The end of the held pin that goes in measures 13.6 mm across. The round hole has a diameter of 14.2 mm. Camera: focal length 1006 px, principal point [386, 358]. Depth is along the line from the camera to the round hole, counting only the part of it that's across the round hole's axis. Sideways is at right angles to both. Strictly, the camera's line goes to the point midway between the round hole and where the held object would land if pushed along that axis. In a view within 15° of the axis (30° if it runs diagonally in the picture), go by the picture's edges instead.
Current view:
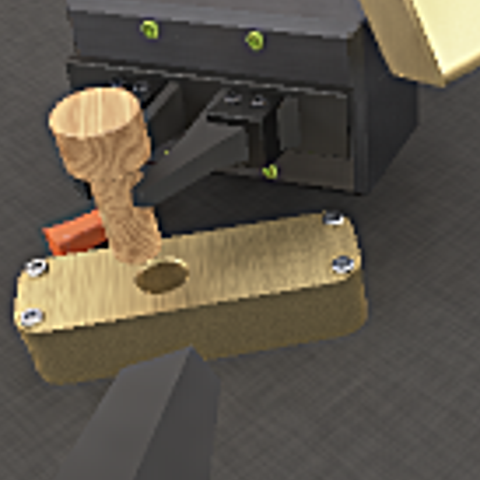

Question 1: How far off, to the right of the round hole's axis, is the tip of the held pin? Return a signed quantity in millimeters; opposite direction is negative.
-4.2
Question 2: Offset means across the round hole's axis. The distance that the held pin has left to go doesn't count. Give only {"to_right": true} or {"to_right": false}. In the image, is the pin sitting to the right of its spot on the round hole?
{"to_right": false}
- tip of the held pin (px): [139, 253]
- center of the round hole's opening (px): [162, 275]
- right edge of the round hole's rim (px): [186, 268]
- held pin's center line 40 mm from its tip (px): [100, 131]
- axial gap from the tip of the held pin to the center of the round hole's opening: 10.9 mm
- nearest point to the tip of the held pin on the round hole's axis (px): [153, 246]
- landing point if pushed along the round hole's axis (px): [148, 282]
